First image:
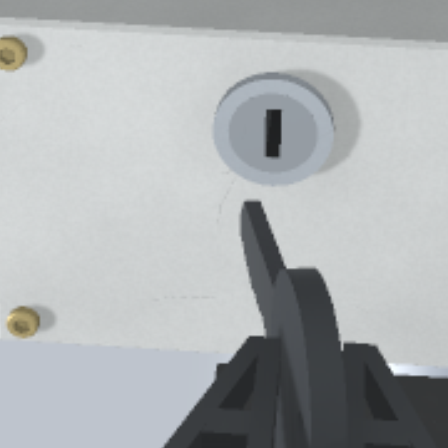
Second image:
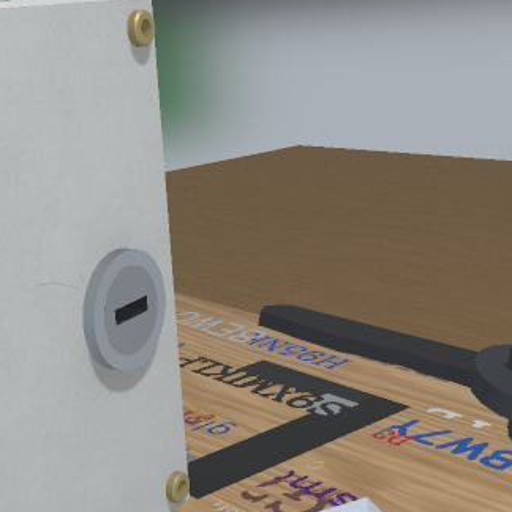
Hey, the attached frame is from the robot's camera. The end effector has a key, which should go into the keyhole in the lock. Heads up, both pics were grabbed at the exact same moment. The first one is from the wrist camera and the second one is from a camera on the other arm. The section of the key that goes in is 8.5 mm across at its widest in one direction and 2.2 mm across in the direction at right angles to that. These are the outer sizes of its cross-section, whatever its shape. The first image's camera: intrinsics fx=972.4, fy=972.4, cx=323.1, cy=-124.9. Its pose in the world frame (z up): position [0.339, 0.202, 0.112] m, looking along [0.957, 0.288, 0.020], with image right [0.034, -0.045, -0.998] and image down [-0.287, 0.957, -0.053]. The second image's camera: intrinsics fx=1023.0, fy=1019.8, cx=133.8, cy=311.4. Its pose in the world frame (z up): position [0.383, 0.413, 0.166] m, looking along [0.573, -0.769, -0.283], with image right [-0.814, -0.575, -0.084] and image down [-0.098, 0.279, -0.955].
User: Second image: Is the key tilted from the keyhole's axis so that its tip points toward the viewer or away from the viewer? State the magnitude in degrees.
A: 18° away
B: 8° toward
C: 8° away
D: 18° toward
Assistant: D

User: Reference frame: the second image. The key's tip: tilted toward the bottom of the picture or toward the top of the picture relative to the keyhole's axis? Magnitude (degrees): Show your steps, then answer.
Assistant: Tip at [261, 315]
30 mm back along its center line: [471, 369]
If it were straight, that would be at [466, 338]
The difference has a component of 30.4 px toward the bottom of the picture
At about 7.48 px/mm, that's 30.4 / 7.48 = 4.1 mm
Its rear end leans asin(4.1 / 30) = 8° that way, so its tip points toward the top of the picture
So: 8° up

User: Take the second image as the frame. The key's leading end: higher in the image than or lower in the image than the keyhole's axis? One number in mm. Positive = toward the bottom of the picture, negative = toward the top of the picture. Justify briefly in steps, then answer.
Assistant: Tip at [261, 315], keyhole at [131, 310]
Gap along the axis ≈ 23.3 mm
Pushed straight in, it lands at [131, 300]
Its miss has a component of 9.4 px toward the top of the picture
Scale that way ≈ 6.26 px/mm
Offset = 9.4 / 6.26 = 1.5 mm
So: -1.5
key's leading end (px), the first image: [248, 222]
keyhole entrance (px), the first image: [273, 133]
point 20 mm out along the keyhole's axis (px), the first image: [261, 209]
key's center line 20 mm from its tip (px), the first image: [270, 290]
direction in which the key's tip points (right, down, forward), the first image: [-0.21, -0.05, 0.98]
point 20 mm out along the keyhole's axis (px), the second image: [241, 323]
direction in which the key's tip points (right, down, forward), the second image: [-0.93, -0.25, 0.29]
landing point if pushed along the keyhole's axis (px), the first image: [263, 131]

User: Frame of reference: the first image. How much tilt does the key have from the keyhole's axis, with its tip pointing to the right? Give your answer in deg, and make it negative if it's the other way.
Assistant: -12

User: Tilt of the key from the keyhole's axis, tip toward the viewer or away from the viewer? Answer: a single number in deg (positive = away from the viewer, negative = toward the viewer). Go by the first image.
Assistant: 16

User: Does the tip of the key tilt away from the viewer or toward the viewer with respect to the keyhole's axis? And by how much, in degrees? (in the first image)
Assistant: 16° away
